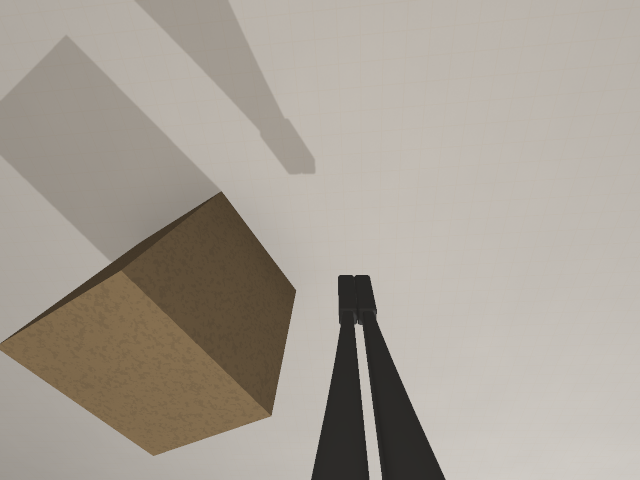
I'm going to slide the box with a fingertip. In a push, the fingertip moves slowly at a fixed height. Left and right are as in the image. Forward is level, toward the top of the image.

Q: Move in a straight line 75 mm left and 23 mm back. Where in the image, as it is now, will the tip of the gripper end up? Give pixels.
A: [211, 314]

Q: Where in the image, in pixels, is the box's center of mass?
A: [190, 310]

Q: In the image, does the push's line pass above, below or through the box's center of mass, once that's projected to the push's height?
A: Through it

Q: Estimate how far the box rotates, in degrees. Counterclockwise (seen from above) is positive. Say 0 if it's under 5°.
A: 0
